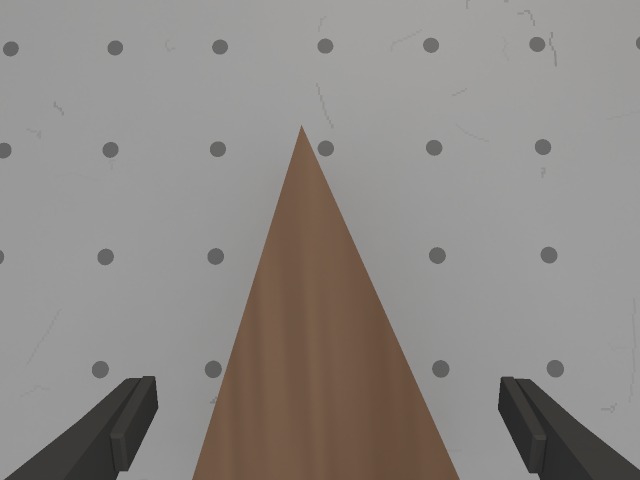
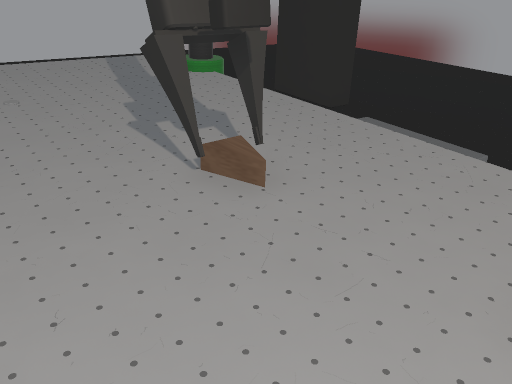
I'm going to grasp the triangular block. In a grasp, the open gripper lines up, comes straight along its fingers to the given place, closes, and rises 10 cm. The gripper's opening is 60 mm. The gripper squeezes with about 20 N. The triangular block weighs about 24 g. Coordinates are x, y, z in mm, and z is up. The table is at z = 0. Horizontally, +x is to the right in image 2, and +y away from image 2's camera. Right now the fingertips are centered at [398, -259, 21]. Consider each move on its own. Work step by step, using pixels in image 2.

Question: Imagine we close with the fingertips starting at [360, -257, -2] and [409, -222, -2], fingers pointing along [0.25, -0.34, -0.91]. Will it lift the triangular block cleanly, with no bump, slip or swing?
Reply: Open fingertips: [191, 170] and [243, 158]
Their height above the table: -2 mm
Way in: a finger hits the table at [241, 156].
Answer: No.

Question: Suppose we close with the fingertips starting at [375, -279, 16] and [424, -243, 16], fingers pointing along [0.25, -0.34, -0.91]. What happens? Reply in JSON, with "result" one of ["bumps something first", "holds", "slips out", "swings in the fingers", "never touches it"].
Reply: Open fingertips: [205, 161] and [259, 149]
Their height above the table: 16 mm
Way in: clear.
The fingers overlap it by 12 mm from their tips.
Width at the pads: 37 mm
Once gripped, the pads press on it about 20° from head-on.
Weight: about 24 g
Center of mass: [234, 158]
The pads can hold that.
Answer: {"result": "holds"}

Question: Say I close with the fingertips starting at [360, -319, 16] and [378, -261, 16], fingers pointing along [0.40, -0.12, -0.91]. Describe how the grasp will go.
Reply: Open fingertips: [181, 180] and [209, 155]
Their height above the table: 16 mm
Way in: a finger hits the triangular block at [202, 144].
Answer: A finger hits the triangular block on the way in.

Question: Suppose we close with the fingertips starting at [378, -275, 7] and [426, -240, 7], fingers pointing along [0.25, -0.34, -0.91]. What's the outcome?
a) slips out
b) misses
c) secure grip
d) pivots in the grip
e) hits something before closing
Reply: Open fingertips: [208, 170] and [261, 157]
Their height above the table: 7 mm
Way in: clear.
The fingers overlap it by 22 mm from their tips.
Width at the pads: 39 mm
Once gripped, the pads press on it about 20° from head-on.
Weight: about 24 g
Center of mass: [234, 158]
The pads can hold that.
Answer: c

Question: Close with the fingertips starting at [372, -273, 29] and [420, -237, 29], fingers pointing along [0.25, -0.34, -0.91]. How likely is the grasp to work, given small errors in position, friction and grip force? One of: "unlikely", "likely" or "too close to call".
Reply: Open fingertips: [201, 145] and [255, 134]
Their height above the table: 29 mm
Way in: clear.
Between the pads: nothing. They close 3 mm short of it.
Answer: unlikely

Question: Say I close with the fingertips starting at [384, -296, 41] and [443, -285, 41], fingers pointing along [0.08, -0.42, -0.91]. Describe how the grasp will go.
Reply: Open fingertips: [212, 142] and [282, 140]
Their height above the table: 41 mm
Way in: clear.
Between the pads: nothing. They close 16 mm short of it.
Answer: The fingers miss it, and close on air.

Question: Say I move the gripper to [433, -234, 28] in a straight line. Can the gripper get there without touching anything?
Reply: Path of the gripper's tip: [231, 150] to [268, 135]
Height above the table: 21 mm to 28 mm
After 13 mm, a finger hits the triangular block at [212, 147].
Answer: No.
